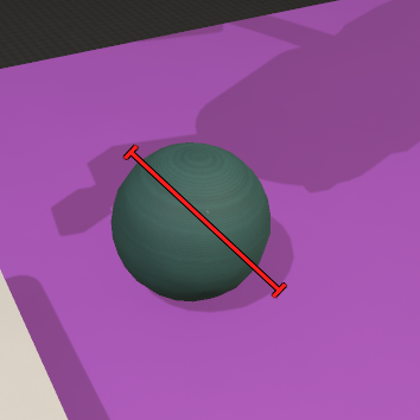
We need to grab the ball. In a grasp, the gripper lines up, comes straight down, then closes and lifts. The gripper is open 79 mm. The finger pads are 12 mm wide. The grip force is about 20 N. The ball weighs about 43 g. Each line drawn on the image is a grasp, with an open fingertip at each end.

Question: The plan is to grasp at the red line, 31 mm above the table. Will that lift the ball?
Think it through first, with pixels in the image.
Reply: Open fingertips: [130, 152] and [279, 290]
Way in: clear.
The fingers overlap it by 20 mm from their tips.
Width at the pads: 49 mm
Once gripped, the pads press on it about 10° from head-on.
Weight: about 43 g
Center of mass: [189, 222], 0 mm horizontally from the middle of where it's gripped
The pads can hold that.
Answer: Yes.
